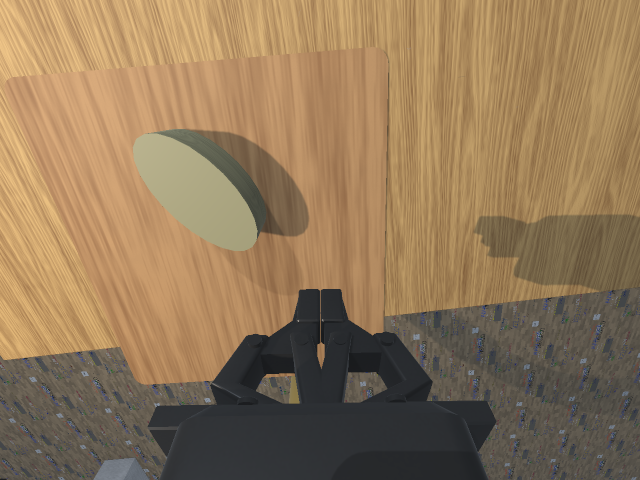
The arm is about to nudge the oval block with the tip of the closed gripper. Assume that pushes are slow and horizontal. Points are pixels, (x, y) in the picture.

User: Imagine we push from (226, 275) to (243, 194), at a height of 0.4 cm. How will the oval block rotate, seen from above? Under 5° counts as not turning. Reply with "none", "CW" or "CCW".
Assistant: CCW
